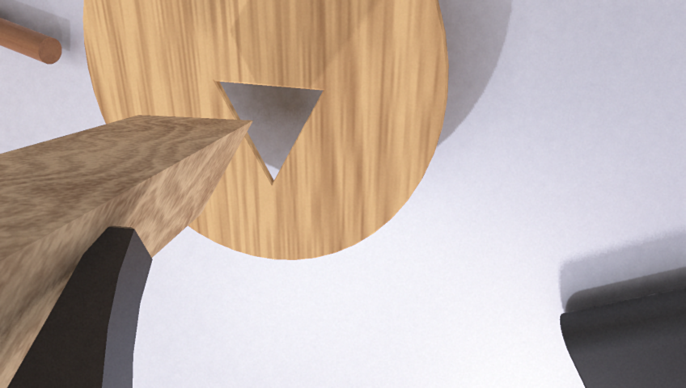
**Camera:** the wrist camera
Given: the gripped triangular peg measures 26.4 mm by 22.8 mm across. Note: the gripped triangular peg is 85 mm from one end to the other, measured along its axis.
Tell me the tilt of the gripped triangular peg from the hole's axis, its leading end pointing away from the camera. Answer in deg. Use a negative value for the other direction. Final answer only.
16
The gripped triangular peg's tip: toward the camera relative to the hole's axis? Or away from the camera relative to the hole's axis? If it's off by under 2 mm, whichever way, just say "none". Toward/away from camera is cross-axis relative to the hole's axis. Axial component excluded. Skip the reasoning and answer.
Away
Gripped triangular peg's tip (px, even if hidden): x=199, y=150
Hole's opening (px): x=268, y=120
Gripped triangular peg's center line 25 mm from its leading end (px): x=146, y=179
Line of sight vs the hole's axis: 33°
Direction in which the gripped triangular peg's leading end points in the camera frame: [0.10, -0.30, 0.95]
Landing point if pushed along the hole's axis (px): x=250, y=126
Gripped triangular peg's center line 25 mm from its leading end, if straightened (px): x=115, y=189
